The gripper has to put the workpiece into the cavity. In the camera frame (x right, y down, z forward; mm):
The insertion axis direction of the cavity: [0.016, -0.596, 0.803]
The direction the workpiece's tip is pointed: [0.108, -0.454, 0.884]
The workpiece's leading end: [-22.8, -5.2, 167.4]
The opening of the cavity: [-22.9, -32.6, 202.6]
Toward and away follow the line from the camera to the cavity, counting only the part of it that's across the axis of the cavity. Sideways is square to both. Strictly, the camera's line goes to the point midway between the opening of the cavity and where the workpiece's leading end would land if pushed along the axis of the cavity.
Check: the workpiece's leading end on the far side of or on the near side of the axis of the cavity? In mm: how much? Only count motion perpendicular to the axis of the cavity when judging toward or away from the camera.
far side, 0.8 mm
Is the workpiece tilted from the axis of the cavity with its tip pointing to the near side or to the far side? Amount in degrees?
far side, 8 deg
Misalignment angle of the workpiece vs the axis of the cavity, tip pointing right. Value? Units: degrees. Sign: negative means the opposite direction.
8
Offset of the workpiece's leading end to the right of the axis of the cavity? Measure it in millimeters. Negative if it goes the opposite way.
1.1
